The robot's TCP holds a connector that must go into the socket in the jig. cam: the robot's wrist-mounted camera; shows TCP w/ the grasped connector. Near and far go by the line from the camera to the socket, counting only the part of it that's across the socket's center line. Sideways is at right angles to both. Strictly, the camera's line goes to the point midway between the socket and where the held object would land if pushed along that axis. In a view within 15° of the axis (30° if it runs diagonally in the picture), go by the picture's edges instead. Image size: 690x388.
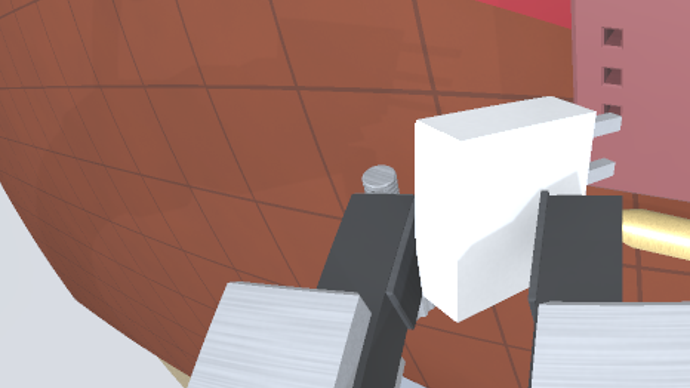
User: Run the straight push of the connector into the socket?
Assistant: Not yet. Tilt the connector's back end 29° to the right and 7° away from the viewer, pivoting on its tip. Shift the connector 6.7 mm to the left and 5.4 mm toward the viewer. Then push it straight in.

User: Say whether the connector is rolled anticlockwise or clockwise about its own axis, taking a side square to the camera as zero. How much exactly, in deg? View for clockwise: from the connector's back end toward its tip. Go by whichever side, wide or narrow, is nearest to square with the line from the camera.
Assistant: 34° clockwise

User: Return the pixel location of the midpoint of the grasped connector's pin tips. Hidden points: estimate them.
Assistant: x=608, y=166

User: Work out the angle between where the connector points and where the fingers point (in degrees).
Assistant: 46

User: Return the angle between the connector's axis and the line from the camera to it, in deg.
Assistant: 40

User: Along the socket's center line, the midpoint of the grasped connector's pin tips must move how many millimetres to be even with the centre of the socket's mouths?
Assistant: 17.6 mm

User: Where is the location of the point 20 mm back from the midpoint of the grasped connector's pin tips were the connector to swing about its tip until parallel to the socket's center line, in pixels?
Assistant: x=572, y=246

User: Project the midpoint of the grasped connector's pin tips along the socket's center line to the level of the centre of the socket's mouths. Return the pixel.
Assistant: x=631, y=115

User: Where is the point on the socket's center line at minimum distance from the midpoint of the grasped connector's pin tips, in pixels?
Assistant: x=584, y=124
